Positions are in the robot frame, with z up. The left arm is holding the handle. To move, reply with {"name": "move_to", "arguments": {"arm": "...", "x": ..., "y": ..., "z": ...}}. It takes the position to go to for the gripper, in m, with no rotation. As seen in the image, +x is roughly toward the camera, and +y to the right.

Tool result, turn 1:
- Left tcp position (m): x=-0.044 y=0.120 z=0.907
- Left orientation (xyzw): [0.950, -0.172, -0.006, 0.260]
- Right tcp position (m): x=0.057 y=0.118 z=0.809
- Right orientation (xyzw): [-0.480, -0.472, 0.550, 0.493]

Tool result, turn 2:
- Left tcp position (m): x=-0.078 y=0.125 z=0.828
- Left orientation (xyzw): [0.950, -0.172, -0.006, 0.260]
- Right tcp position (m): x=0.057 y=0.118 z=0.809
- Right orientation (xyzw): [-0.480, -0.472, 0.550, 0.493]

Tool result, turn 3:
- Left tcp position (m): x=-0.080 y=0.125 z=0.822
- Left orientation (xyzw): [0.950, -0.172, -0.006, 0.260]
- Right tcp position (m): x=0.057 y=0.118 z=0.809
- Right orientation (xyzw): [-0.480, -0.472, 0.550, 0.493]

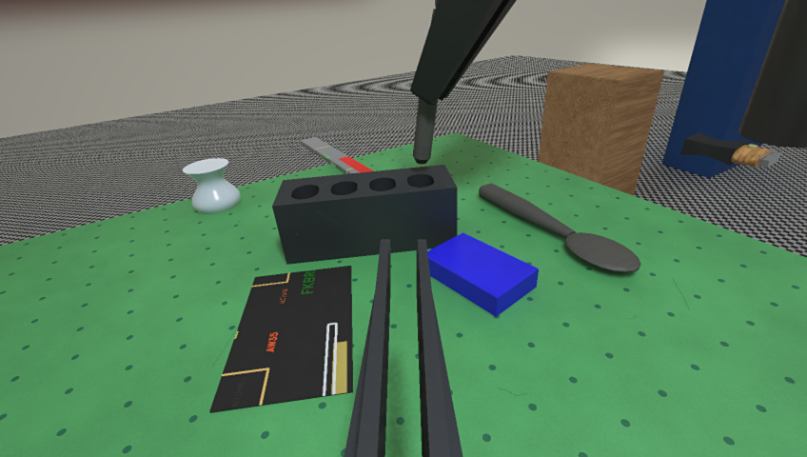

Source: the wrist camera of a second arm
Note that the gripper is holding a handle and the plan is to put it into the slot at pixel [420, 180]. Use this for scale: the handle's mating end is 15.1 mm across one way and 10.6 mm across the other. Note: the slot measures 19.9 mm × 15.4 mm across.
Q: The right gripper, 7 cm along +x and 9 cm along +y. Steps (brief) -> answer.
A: Now at x=0.057 y=0.118 z=0.809
Move by x=0.070 y=0.090 z=0.000
x: 0.057 + 0.070 = 0.127
y: 0.118 + 0.090 = 0.208
z: 0.809 + 0.000 = 0.809
So: {"name": "move_to", "arguments": {"arm": "right", "x": 0.127, "y": 0.208, "z": 0.809}}
